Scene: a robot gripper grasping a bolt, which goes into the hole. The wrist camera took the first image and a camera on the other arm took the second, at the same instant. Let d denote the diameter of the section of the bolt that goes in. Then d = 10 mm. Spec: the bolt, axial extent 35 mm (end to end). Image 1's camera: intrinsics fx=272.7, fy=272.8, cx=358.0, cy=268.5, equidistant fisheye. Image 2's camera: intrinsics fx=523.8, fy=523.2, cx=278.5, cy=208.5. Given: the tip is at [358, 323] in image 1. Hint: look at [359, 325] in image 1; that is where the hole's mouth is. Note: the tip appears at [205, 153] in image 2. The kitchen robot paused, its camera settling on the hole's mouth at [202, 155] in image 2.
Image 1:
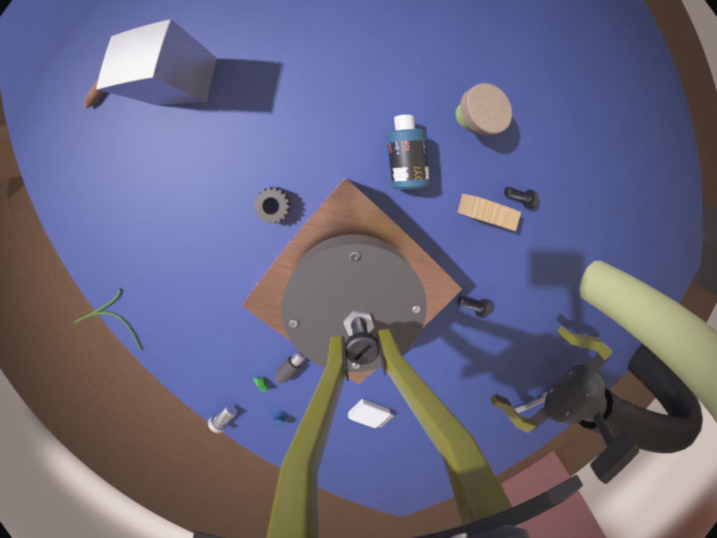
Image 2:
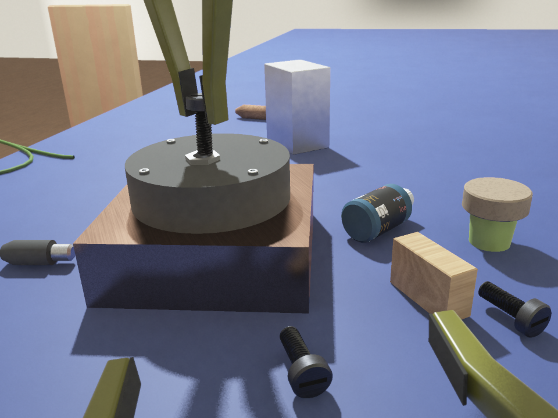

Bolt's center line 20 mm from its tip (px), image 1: [360, 338]
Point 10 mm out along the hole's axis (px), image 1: [360, 333]
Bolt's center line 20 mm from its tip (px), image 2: [203, 121]
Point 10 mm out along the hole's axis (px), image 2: [200, 139]
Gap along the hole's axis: 0.4 mm
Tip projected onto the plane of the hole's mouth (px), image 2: [205, 154]
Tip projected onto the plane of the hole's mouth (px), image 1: [358, 322]

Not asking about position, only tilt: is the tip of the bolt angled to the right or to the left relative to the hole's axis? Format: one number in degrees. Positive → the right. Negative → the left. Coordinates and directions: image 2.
-2

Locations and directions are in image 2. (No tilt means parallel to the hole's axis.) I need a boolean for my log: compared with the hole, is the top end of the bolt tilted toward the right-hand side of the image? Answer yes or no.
yes
